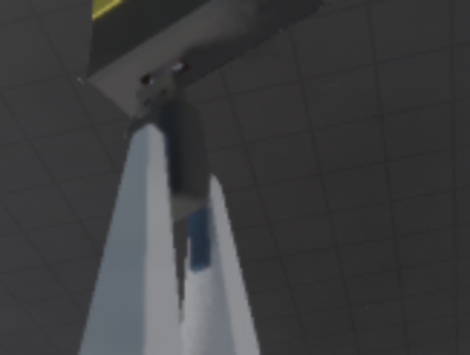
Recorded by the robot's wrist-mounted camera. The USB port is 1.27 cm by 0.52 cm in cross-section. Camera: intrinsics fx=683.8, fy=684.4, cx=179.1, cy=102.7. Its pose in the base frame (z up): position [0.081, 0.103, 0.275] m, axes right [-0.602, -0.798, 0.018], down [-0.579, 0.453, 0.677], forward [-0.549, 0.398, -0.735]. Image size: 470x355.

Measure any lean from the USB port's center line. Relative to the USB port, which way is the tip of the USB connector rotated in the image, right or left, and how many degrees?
Left, 5 degrees
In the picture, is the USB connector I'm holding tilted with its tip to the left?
Yes
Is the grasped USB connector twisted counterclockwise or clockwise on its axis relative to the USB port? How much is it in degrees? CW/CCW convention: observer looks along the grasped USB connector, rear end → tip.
counterclockwise, 2 degrees
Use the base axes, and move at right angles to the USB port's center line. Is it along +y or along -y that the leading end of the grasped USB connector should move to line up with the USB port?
-y
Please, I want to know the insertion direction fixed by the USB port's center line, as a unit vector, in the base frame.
[0.00, 0.00, -1.00]
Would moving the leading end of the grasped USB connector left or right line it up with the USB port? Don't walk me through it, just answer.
right
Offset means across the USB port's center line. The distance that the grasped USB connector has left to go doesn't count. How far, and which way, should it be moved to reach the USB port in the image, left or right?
1 mm right
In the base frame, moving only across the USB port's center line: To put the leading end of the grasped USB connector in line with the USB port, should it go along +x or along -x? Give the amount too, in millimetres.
0 mm
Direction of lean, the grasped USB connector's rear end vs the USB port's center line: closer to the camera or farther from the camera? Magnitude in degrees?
farther, 6 degrees
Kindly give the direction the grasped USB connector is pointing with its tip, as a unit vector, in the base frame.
[0.13, 0.00, -0.99]
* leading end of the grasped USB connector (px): [159, 84]
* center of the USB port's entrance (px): [164, 73]
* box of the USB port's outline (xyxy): [137, 55, 190, 91]
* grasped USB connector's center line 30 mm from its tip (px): [170, 184]
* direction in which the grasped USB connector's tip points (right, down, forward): [-0.10, -0.75, 0.66]
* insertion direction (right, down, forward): [-0.02, -0.68, 0.74]
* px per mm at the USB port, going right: 4.0
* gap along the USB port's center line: 3 mm
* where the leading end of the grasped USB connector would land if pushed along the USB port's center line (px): [159, 76]
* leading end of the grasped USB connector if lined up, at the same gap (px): [164, 81]
